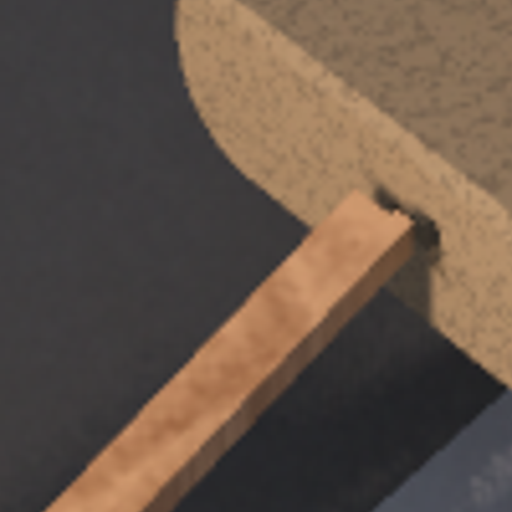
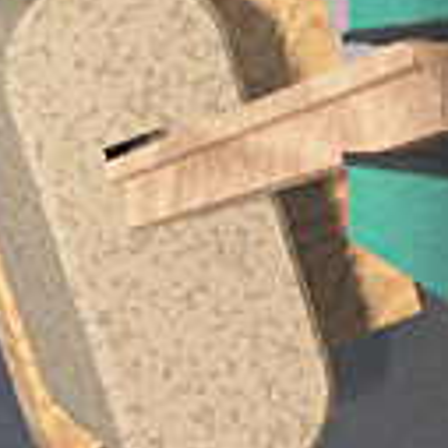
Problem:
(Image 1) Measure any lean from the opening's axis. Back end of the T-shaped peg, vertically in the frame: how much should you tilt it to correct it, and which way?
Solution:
13°, up

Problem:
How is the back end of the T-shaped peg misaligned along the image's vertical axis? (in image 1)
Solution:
Tilted down

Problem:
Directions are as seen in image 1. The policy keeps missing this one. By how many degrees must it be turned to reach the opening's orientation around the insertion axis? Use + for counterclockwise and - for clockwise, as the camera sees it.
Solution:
19°

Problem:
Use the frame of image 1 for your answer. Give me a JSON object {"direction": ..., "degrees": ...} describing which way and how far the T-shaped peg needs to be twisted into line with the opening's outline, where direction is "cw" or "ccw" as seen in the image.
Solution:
{"direction": "ccw", "degrees": 19}

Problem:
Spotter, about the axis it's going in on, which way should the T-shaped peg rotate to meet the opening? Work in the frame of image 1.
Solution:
Counterclockwise

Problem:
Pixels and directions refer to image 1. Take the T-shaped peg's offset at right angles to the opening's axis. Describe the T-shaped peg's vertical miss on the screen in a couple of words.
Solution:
Too far up
